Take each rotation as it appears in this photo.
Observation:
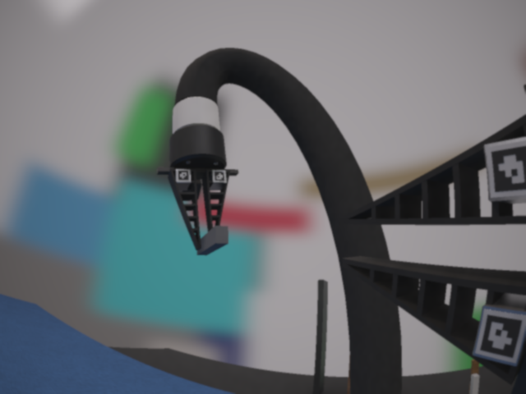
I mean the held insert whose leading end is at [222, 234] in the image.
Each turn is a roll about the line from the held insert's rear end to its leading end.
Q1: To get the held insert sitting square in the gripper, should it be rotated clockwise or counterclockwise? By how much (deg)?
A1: Counterclockwise, 6°
